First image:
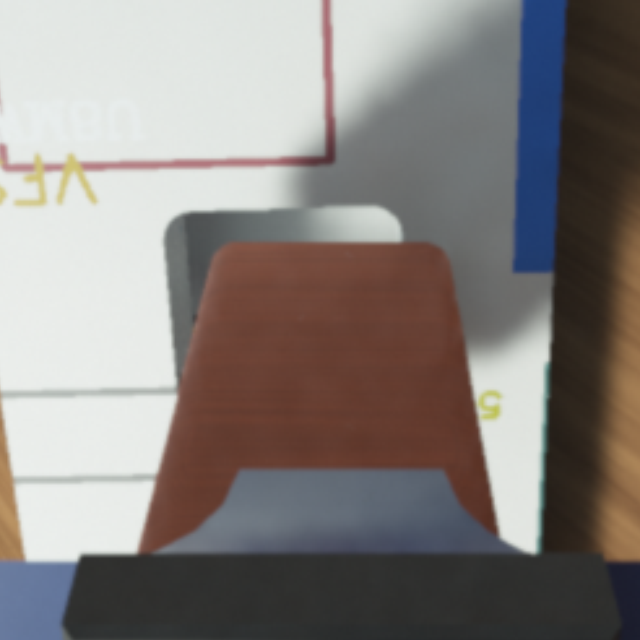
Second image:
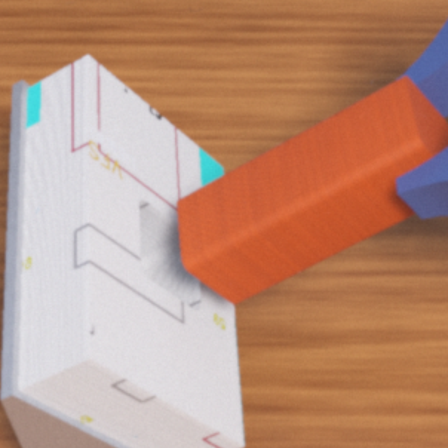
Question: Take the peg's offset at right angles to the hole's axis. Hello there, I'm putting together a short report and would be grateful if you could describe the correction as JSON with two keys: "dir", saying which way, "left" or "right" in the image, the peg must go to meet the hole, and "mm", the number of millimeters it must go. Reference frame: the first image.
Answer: {"dir": "left", "mm": 6.6}
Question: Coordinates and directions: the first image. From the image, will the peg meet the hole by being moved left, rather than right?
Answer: Yes
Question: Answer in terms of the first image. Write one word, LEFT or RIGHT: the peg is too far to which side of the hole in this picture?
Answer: RIGHT
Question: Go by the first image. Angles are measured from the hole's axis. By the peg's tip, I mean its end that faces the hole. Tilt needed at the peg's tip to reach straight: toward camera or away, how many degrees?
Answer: Toward, 2.9°
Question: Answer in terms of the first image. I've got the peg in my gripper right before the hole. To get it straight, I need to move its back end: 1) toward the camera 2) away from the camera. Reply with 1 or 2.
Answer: 2
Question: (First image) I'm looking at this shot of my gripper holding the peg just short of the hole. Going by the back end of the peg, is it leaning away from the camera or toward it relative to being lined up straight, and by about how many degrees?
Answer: Toward the camera, 2.9°
